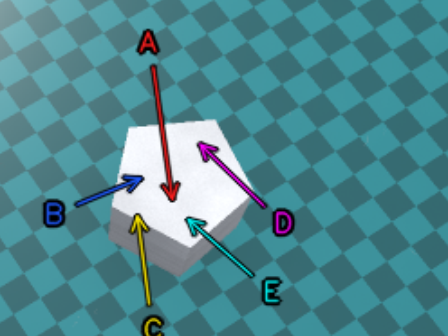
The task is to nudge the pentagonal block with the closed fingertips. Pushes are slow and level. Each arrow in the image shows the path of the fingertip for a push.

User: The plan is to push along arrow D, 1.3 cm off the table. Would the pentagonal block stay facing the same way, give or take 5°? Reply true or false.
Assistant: false
